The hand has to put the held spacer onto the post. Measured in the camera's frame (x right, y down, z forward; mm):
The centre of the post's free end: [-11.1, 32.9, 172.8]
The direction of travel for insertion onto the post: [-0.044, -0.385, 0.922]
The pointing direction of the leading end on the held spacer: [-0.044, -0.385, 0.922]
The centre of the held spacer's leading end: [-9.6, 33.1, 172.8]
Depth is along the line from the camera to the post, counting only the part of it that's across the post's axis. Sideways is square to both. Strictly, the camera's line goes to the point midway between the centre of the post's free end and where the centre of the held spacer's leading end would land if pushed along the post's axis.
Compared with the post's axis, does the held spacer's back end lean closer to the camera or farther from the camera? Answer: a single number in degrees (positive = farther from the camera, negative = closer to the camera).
0
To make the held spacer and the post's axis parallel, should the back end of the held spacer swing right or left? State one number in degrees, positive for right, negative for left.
0
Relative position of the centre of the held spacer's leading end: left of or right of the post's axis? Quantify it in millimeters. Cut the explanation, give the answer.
1.5 mm right
